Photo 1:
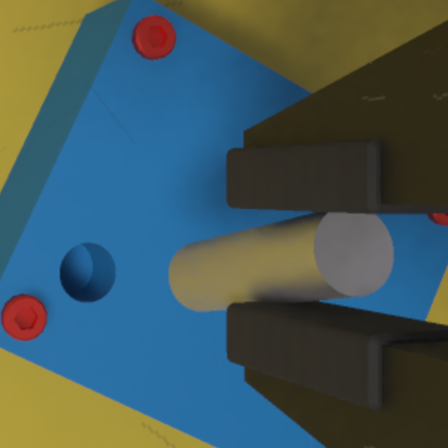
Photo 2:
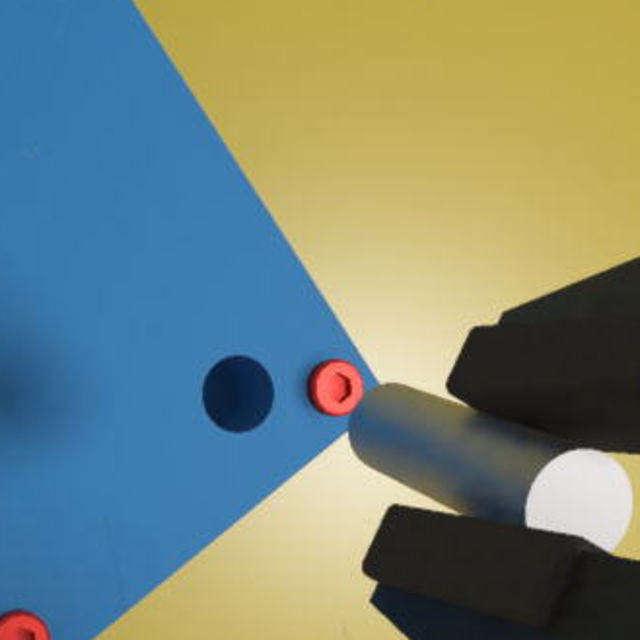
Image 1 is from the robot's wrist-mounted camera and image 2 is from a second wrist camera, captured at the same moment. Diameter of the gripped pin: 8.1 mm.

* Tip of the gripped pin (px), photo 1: (200, 276)
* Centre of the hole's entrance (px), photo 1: (87, 272)
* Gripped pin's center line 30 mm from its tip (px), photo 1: (343, 252)
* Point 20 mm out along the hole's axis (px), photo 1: (137, 284)
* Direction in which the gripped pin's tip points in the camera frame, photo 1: [-0.30, 0.17, 0.94]
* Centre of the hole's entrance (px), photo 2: (238, 394)
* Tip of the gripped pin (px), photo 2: (389, 427)
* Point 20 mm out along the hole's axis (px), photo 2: (309, 396)
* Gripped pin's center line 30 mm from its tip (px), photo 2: (566, 502)
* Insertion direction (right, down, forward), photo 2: [-0.34, 0.01, 0.94]
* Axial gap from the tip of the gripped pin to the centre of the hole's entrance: 39.6 mm
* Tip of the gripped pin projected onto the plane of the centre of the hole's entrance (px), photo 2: (228, 414)
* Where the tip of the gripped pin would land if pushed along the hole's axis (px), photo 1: (87, 255)
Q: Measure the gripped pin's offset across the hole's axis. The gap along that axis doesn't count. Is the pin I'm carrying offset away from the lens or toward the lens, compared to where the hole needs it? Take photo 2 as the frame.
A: It's offset toward the lens.
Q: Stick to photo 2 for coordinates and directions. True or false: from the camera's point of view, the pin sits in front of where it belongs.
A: True
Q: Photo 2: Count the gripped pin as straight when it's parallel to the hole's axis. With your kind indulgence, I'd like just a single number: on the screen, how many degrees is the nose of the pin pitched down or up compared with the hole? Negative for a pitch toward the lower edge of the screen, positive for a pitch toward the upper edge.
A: +8.0°
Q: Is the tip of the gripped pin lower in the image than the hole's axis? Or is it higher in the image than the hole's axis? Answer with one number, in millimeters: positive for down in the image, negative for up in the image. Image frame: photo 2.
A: 2.4
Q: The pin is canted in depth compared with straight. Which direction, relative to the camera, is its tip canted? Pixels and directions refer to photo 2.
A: Away from the camera
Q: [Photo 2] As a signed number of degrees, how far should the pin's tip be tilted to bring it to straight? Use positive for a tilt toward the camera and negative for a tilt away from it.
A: +3.6°
